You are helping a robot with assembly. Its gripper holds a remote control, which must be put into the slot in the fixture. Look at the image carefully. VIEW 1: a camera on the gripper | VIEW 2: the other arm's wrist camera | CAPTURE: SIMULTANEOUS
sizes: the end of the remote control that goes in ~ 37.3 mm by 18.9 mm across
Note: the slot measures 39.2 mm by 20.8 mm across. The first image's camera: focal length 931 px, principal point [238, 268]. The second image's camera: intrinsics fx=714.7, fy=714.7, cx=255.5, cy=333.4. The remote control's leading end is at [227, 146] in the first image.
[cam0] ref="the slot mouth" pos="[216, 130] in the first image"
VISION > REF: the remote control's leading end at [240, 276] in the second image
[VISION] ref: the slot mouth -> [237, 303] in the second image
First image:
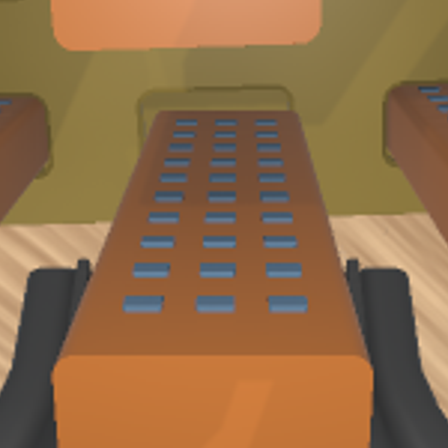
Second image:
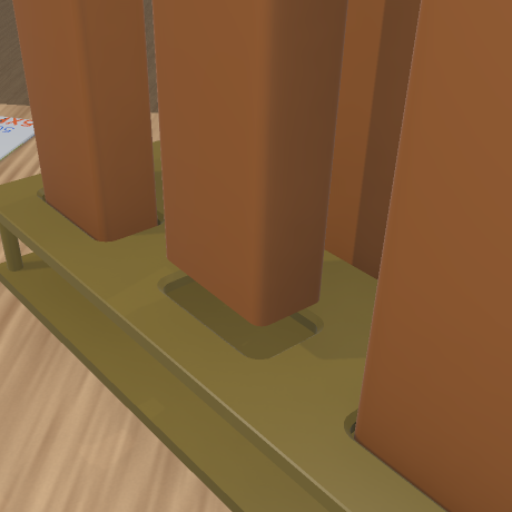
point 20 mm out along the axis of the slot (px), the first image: [214, 149]
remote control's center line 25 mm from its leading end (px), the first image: [225, 171]
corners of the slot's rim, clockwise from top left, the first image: [140, 94], [289, 89], [290, 166], [145, 170]
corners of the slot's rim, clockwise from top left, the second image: [156, 283], [221, 256], [324, 325], [257, 359]
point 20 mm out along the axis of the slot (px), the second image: [238, 231]
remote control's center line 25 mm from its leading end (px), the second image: [241, 176]
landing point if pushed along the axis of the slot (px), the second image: [239, 311]
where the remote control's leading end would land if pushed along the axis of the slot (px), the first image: [227, 137]

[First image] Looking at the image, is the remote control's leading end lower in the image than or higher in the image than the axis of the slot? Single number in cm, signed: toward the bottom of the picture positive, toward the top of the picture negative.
0.17

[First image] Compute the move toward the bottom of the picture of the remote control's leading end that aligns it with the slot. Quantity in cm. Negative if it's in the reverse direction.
-0.17

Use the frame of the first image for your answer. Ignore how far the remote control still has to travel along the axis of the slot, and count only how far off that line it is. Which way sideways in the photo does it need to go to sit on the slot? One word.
left

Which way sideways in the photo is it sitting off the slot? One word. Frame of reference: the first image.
right

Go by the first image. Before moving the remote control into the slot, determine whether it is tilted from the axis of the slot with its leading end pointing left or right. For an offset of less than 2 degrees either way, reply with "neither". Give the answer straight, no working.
neither

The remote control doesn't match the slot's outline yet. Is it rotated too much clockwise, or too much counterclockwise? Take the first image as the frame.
It's rotated too much clockwise.

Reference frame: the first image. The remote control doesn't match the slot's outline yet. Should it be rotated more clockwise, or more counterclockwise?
It should be rotated more counterclockwise.
